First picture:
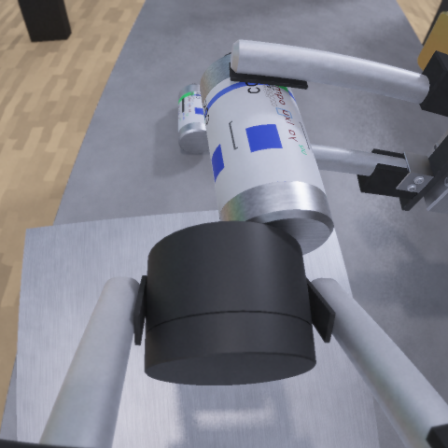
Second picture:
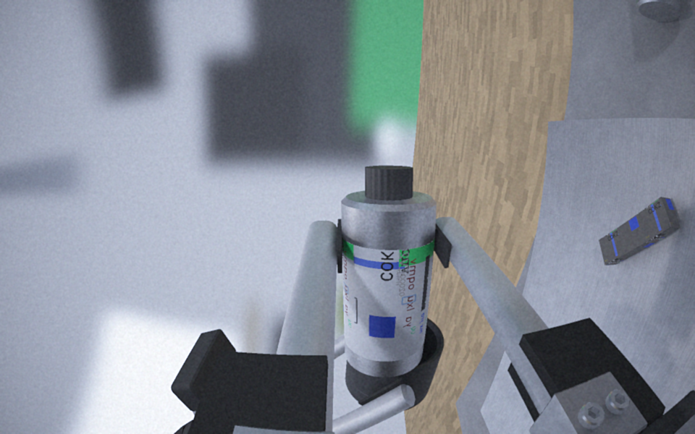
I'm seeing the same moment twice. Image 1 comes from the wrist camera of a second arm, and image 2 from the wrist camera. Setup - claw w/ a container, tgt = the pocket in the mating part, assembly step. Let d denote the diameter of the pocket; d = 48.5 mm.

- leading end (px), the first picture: [280, 242]
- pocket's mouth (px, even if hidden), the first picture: [225, 262]
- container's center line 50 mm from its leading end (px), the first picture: [255, 132]
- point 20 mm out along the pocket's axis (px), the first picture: [222, 216]
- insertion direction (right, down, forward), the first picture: [0.00, 0.91, -0.41]
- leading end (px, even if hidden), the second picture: [383, 353]
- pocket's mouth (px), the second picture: [397, 335]
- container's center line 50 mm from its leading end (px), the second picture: [387, 267]
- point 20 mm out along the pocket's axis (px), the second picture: [402, 307]
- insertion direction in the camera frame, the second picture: [-0.06, 0.95, 0.32]
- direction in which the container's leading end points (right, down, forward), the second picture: [0.02, 0.97, 0.24]
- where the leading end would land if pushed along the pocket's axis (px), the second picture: [382, 357]
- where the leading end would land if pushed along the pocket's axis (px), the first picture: [281, 249]
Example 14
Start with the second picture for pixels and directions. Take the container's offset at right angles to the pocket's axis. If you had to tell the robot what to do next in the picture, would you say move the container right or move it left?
I'd say move it right.
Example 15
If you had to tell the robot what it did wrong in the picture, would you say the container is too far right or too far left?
I'd say it's too far left.
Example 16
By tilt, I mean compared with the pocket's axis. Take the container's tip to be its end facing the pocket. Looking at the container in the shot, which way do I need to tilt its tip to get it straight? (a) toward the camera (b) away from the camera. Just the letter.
b
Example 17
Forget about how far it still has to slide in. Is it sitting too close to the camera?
Yes
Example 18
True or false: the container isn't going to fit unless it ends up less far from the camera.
False
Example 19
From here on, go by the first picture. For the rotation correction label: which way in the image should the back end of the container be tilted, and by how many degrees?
Right, 3°
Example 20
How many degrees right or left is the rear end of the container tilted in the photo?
3° left.
